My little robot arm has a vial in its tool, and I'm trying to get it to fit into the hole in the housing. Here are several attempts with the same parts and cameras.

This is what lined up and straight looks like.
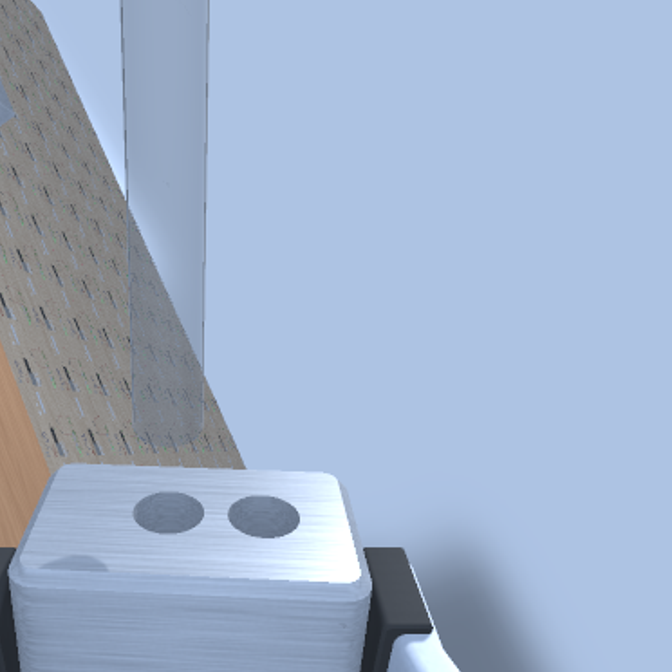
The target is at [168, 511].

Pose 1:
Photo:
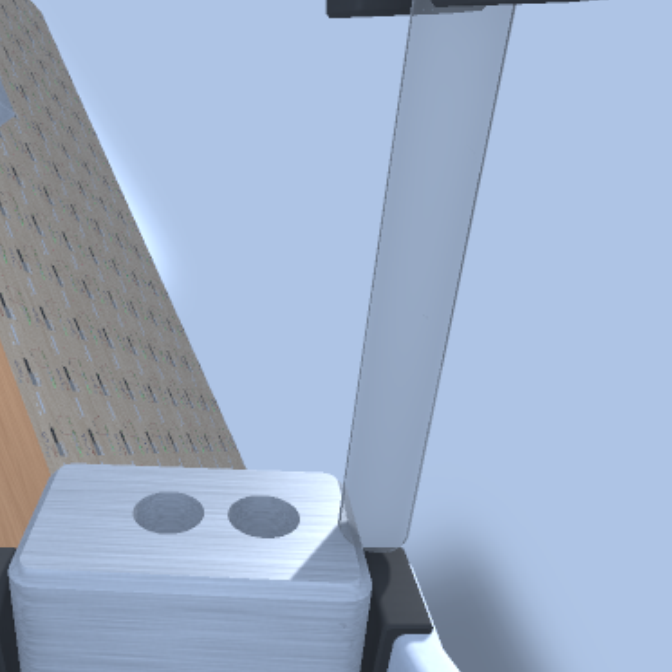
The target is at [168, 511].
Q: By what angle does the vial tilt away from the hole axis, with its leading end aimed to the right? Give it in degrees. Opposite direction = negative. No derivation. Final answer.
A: -1.0
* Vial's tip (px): [372, 531]
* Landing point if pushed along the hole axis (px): [371, 533]
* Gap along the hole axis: 0 mm

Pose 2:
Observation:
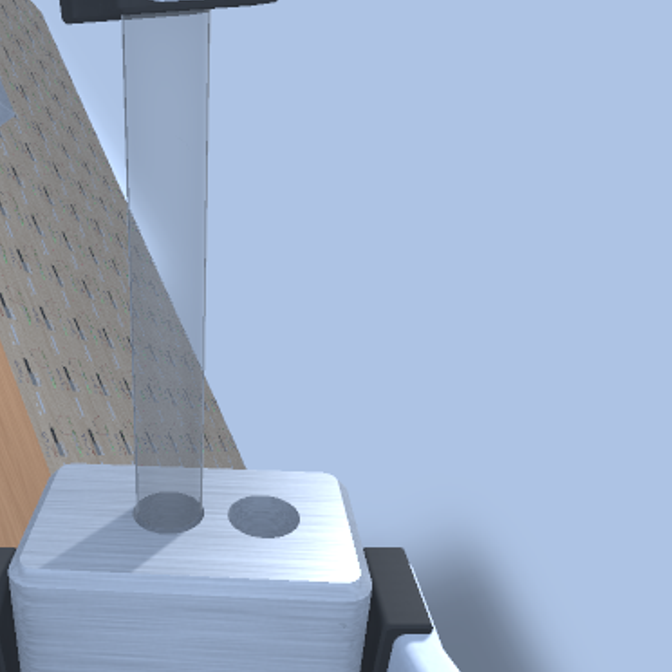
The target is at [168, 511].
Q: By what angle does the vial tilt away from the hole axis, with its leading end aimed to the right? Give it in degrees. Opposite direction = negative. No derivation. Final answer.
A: 0.0
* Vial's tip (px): [169, 510]
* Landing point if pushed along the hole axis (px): [169, 511]
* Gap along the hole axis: 0 mm

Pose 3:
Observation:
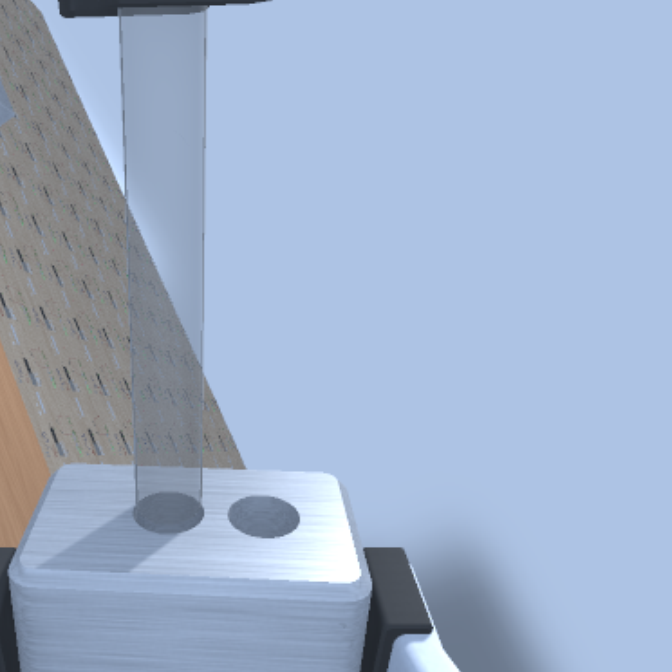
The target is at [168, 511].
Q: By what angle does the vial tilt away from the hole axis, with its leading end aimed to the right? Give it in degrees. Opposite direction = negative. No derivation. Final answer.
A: +0.3
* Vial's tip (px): [168, 507]
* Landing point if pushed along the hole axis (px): [168, 510]
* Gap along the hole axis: 1 mm
